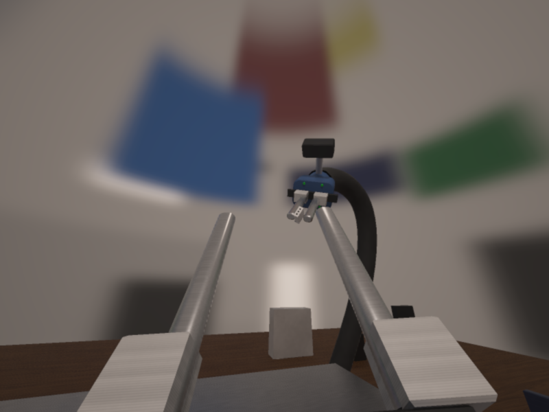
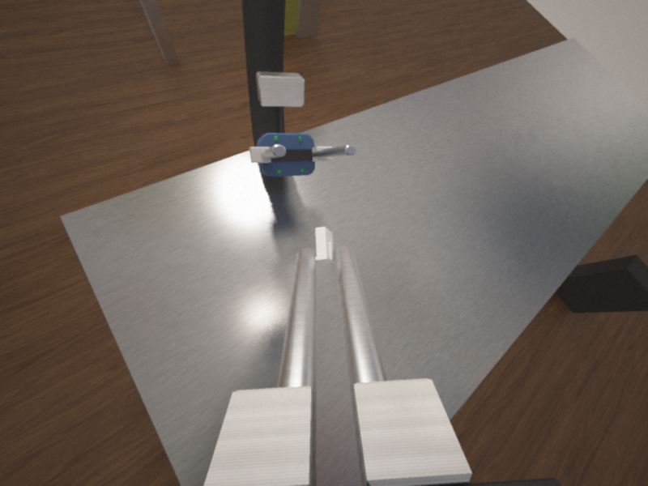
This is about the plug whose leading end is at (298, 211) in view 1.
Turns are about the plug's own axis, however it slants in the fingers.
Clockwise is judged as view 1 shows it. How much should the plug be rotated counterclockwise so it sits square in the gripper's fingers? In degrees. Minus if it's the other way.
19.0
